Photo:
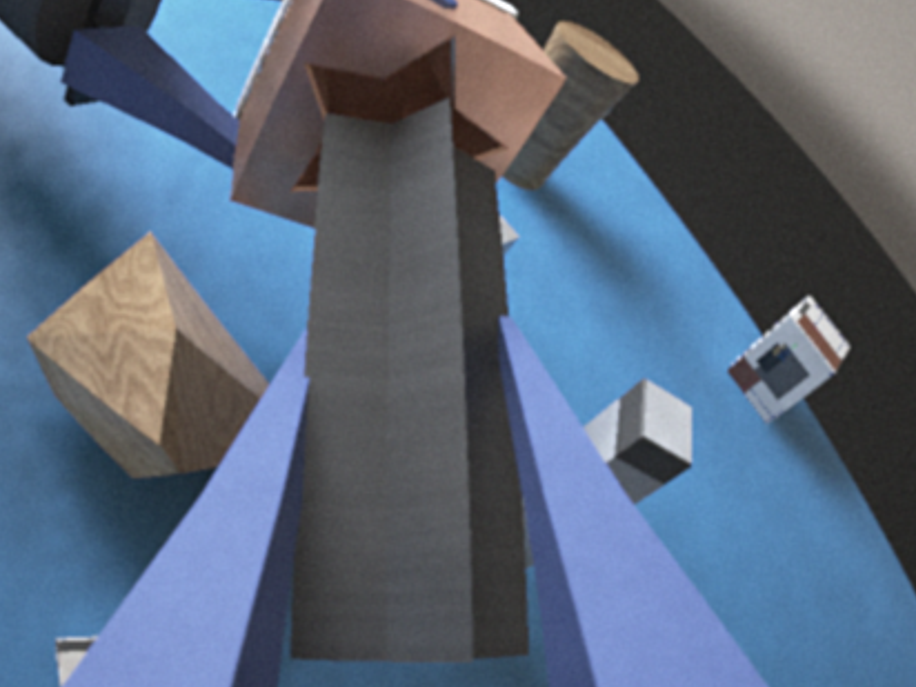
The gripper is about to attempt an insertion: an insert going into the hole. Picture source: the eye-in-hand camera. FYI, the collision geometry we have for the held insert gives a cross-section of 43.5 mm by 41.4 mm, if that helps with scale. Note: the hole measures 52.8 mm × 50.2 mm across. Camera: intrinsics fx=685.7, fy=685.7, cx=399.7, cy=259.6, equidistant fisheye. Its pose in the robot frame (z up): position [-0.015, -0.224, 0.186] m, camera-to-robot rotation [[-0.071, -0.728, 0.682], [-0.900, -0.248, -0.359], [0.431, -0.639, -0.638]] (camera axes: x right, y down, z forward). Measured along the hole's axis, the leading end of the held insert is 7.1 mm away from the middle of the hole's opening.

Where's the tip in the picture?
(400, 160)
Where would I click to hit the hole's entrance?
(395, 137)
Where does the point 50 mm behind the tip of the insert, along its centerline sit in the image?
(400, 358)
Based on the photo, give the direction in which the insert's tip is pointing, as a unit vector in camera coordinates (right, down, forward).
[0.00, -0.85, 0.53]
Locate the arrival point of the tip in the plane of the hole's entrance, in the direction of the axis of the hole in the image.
(396, 146)
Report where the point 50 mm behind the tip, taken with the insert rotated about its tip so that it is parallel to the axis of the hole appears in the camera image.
(440, 302)
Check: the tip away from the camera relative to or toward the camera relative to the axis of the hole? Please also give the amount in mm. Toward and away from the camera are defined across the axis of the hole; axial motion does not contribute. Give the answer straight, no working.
away, 2.4 mm
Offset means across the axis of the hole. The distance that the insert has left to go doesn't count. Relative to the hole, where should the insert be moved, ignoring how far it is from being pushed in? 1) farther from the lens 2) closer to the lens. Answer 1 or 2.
2
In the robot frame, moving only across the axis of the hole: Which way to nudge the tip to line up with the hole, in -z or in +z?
+z
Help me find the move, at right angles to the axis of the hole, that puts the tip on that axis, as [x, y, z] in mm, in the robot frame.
[0.3, 1.3, 2.0]
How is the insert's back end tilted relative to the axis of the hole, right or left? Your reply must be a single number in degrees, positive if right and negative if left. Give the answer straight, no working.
-12
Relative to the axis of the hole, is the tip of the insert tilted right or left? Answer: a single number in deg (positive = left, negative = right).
-12
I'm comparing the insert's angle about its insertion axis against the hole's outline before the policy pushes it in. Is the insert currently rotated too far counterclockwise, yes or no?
Yes.
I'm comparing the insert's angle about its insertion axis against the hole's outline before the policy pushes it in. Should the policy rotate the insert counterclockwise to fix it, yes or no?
No.
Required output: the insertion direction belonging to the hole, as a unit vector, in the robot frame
[0.99, 0.00, -0.16]
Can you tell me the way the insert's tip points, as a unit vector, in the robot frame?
[0.98, 0.02, 0.20]
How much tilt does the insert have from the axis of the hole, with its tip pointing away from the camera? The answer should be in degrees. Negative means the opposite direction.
-18
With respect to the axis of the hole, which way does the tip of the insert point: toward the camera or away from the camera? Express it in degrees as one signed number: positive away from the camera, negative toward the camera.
-18
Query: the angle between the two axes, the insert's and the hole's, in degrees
21°
